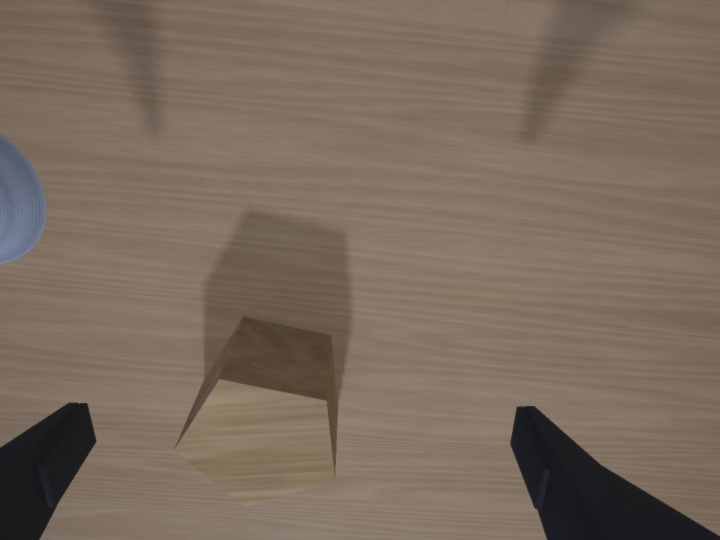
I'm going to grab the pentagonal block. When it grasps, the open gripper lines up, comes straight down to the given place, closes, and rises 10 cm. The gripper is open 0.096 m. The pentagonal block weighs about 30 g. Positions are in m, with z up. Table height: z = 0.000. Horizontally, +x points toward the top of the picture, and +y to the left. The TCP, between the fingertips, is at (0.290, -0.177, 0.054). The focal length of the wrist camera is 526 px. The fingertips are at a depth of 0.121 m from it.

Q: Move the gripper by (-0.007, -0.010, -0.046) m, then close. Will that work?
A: No.

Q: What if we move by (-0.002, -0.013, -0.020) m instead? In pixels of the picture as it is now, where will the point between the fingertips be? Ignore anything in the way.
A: (361, 376)

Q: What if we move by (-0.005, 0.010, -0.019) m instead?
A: (275, 390)
